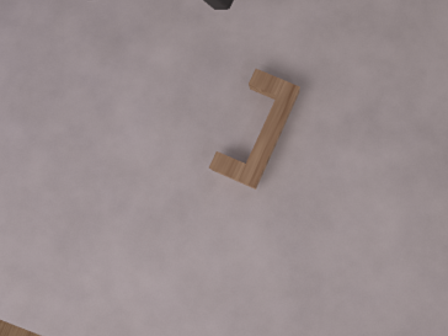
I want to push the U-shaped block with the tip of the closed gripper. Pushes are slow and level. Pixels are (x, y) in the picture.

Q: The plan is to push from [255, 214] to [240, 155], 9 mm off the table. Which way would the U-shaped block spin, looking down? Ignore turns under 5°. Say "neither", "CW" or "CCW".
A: CW
